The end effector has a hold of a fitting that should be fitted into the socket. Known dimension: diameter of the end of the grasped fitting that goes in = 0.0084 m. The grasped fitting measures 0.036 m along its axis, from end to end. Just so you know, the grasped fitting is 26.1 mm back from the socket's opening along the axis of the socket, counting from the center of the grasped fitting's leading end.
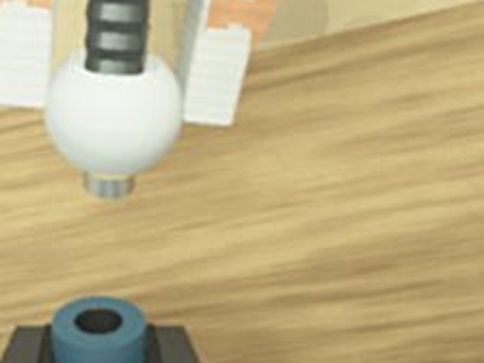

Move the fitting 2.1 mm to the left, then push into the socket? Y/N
No. Tilt the fitting's back end 3.9° to the left and 3.2° away from the viewer, pivoting on its leading end. Then make that move, and guide it straight in.
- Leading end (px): [108, 187]
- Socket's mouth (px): [98, 320]
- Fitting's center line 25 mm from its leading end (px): [118, 23]
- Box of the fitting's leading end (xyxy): [83, 176, 132, 198]
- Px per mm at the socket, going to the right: 5.4
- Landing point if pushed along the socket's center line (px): [109, 320]
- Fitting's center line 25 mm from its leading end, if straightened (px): [106, 21]
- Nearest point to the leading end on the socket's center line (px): [95, 188]
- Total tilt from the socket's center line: 5.0°
